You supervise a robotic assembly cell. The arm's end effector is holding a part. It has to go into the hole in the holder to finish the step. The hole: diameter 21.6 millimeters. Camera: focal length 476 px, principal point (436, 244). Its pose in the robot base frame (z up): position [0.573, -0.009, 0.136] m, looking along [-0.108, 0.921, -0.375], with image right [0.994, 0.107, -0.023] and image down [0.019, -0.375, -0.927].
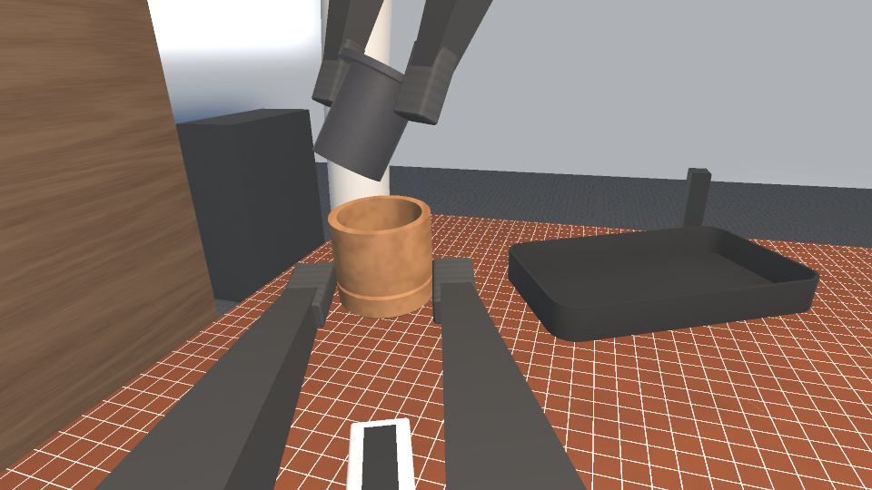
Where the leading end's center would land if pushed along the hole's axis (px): (349, 184)
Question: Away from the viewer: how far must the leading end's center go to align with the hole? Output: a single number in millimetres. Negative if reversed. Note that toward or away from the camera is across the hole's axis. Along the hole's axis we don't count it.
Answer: -24.7
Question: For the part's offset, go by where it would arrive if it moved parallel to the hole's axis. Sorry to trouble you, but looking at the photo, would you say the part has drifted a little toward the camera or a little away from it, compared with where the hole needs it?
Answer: away
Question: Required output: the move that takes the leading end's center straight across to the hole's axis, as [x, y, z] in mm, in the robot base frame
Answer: [13.8, -21.7, -1.6]
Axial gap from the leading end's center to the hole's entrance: 5.8 mm
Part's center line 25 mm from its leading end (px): (383, 85)
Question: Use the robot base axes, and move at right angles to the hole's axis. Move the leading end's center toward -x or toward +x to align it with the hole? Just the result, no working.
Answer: +x
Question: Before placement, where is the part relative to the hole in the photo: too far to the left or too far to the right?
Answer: It's too far to the left.
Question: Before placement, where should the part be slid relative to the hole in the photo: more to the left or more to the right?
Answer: It should be slid more to the right.
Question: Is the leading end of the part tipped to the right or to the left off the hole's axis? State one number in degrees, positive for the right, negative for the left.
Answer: -30.3
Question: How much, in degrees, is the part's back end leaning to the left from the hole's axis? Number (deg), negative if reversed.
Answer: -30.3
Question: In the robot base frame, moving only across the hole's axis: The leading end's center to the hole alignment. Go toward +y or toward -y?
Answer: -y
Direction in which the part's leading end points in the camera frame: [-0.44, 0.89, 0.15]
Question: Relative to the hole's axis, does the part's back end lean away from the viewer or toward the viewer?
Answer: Away
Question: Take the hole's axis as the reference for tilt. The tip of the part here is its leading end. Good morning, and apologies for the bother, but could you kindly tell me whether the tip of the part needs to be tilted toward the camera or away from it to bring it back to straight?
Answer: Away
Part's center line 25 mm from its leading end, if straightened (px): (336, 75)
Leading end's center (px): (347, 165)
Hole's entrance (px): (379, 213)
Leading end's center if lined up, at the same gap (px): (377, 191)
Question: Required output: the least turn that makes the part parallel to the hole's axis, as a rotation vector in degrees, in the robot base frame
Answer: [18, -26, -2]
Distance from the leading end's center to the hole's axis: 25.8 mm
